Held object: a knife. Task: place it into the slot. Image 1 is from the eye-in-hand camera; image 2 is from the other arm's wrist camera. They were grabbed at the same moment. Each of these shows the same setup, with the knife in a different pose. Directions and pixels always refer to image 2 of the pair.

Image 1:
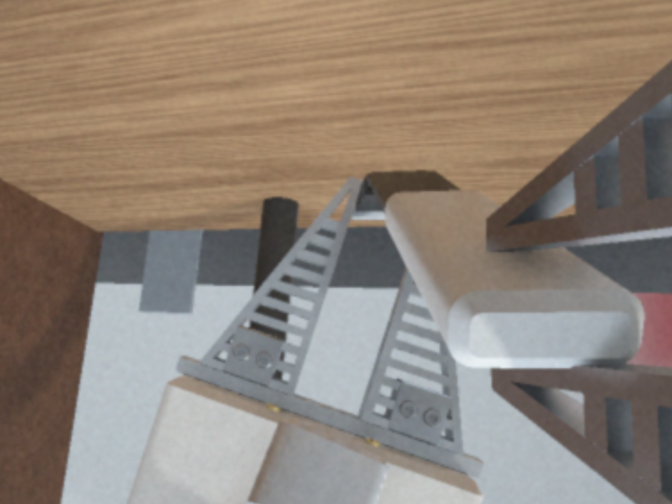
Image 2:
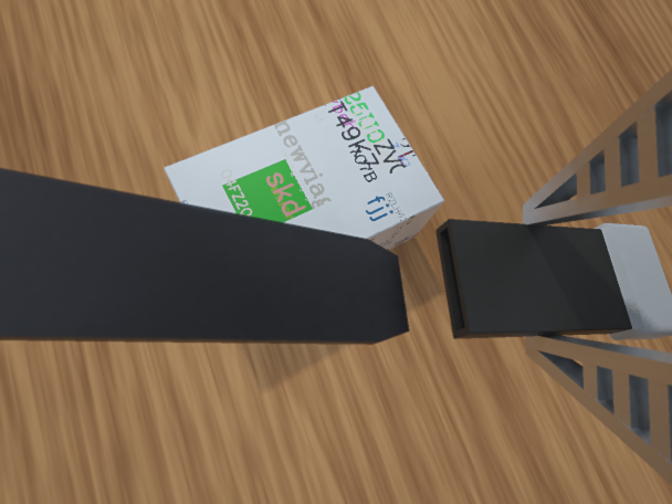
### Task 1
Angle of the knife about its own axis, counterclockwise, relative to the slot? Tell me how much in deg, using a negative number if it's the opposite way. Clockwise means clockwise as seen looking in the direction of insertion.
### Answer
+1
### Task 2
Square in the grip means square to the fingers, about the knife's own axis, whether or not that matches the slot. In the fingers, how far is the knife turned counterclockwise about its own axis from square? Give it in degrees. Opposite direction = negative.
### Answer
0
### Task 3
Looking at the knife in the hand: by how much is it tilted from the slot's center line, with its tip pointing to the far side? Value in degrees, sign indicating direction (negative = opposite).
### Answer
+18
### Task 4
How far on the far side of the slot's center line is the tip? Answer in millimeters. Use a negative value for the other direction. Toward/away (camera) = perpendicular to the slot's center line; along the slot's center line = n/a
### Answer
+1.1
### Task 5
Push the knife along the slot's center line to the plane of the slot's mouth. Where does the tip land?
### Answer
(448, 293)
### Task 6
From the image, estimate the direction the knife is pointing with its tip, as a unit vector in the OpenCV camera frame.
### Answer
[0.81, 0.14, 0.58]
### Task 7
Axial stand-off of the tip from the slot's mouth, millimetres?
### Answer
10.6 mm

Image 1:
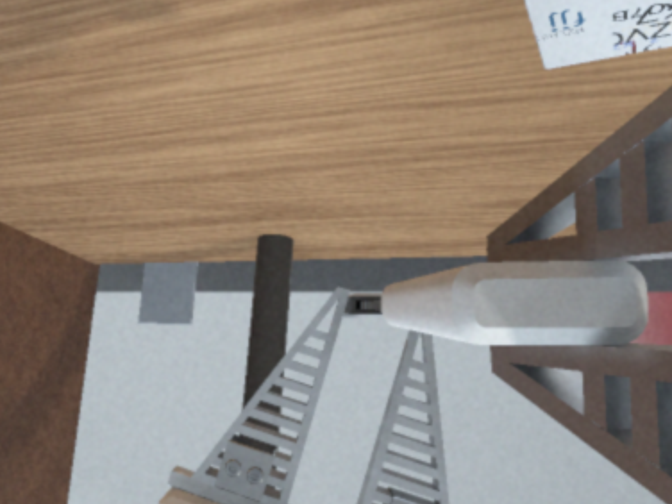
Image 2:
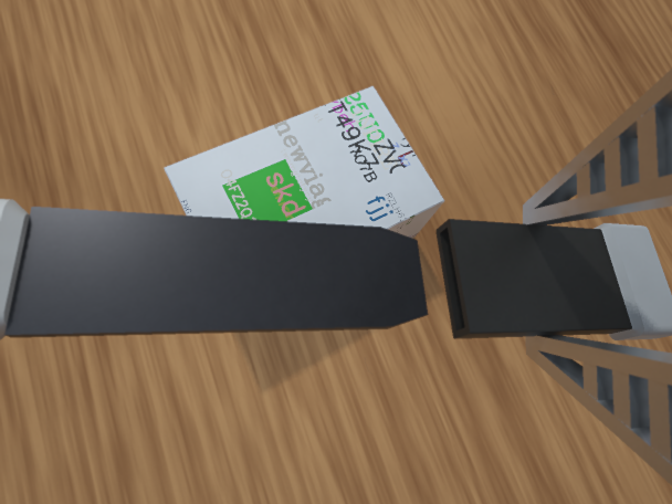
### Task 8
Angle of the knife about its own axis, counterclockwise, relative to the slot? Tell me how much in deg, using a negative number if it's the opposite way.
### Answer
0
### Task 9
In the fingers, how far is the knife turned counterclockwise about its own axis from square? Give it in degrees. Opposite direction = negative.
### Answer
0
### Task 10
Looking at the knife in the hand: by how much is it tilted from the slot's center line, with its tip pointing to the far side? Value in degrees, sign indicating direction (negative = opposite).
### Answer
0
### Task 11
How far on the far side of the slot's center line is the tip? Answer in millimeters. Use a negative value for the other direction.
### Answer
0.0
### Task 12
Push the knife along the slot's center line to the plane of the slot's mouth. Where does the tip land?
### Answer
(451, 277)
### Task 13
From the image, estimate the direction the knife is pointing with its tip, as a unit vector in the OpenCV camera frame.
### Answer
[0.95, 0.04, 0.31]
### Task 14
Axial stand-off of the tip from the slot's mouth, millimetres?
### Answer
6.9 mm

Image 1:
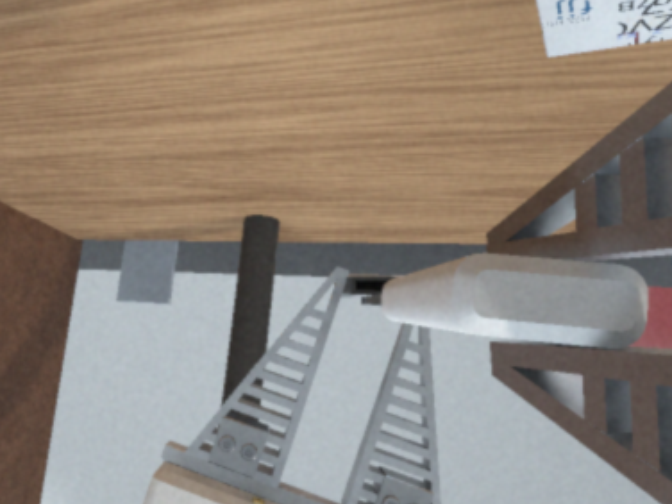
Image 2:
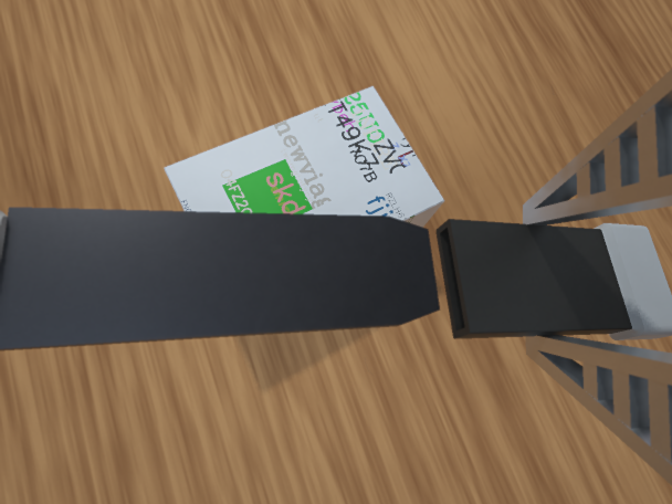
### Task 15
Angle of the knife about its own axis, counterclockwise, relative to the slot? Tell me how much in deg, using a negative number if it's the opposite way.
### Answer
-4
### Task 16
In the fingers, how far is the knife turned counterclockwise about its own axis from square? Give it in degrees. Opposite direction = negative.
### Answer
-6
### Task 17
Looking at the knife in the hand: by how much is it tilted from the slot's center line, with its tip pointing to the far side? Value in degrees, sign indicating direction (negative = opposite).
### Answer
-1
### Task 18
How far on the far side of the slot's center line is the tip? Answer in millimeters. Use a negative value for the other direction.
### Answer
-5.5
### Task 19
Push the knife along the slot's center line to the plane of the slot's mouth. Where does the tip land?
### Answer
(466, 270)
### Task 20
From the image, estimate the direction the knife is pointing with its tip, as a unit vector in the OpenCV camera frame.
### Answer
[0.95, 0.00, 0.30]
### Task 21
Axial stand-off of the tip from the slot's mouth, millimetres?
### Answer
7.4 mm

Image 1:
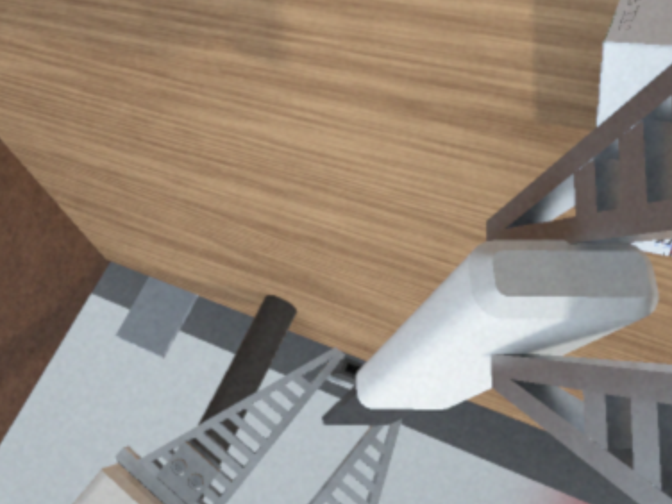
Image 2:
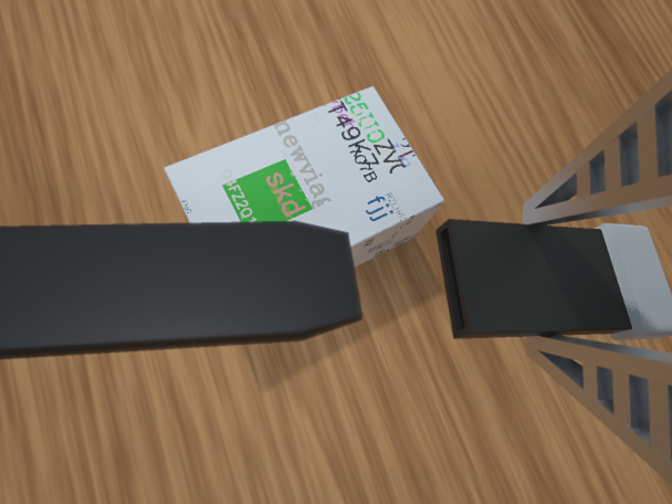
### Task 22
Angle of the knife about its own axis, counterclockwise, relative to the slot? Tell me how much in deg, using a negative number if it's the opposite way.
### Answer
+22
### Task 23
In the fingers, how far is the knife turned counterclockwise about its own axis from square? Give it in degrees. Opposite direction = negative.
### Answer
-1
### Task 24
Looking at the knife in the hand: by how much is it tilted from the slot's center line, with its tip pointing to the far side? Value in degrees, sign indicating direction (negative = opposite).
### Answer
-10
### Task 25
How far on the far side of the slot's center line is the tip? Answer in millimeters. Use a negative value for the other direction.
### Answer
-18.4
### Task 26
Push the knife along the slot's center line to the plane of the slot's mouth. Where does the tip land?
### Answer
(511, 276)
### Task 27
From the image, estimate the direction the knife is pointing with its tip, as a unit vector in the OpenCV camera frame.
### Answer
[0.99, -0.03, 0.15]
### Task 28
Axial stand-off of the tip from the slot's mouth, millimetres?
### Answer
27.0 mm

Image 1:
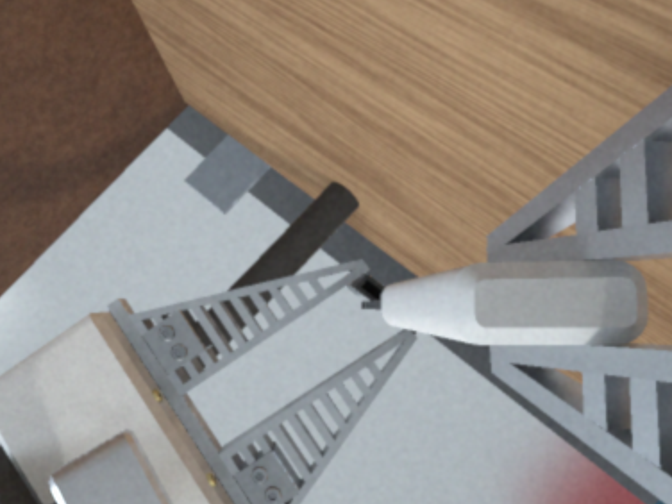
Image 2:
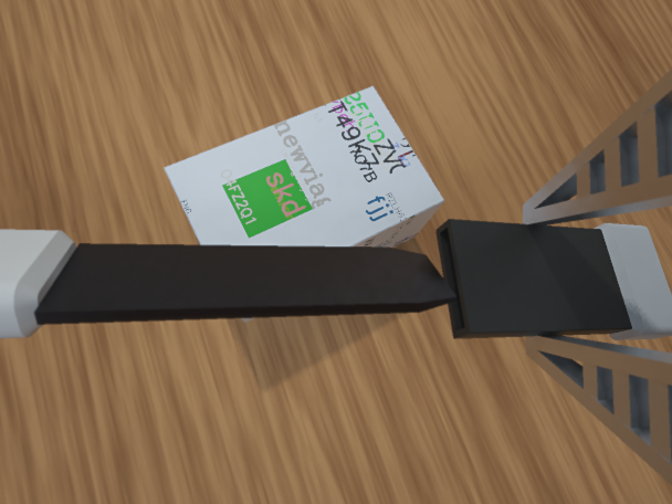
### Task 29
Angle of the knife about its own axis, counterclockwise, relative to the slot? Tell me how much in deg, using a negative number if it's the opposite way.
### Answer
+39
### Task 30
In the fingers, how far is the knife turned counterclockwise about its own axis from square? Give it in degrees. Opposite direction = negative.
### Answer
0
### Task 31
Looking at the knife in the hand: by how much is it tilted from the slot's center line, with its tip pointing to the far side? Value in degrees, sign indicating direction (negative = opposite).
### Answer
-3
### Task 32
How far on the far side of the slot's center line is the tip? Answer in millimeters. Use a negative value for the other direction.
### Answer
-0.2
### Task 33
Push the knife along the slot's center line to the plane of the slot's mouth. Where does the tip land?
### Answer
(452, 276)
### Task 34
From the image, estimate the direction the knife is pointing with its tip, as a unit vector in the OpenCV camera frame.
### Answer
[0.96, 0.01, 0.26]
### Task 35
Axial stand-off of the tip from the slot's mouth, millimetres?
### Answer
2.8 mm
